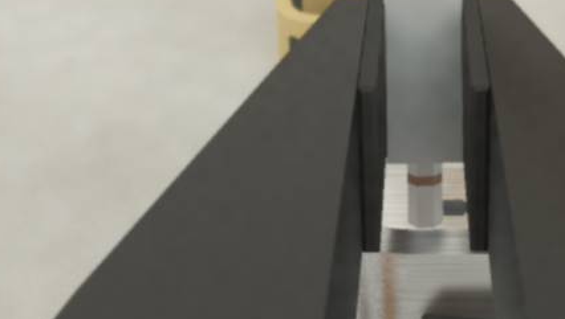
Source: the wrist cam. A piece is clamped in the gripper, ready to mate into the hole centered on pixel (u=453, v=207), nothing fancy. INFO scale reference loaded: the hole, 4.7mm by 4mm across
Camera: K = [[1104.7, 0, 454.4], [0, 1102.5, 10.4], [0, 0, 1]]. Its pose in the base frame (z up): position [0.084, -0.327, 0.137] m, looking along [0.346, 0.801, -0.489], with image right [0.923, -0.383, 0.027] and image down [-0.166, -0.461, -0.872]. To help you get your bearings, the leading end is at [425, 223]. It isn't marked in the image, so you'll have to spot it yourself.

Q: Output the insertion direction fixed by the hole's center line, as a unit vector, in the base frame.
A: [-0.04, -0.17, -0.99]
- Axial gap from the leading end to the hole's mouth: 3.0 mm

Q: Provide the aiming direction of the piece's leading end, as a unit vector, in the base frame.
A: [-0.12, -0.37, -0.92]
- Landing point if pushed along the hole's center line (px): [425, 245]

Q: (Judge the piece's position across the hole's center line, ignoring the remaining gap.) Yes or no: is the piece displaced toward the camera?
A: Yes

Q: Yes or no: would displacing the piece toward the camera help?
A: No

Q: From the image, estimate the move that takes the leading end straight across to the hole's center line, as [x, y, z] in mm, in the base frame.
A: [6.4, 6.9, -1.4]
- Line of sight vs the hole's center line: 60.4°

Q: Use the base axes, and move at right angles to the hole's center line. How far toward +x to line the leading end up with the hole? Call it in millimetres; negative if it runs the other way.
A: 6.4

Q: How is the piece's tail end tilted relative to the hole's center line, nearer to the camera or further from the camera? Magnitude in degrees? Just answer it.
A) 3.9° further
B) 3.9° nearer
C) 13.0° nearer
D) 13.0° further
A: D

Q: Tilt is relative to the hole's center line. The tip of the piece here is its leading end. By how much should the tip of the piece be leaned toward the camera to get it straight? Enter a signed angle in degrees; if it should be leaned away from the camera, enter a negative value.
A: -13.0°
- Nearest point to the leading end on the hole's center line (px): [453, 186]
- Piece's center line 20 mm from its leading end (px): [423, 52]

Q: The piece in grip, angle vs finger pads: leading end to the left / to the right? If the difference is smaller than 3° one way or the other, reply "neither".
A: neither
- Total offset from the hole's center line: 9.5 mm
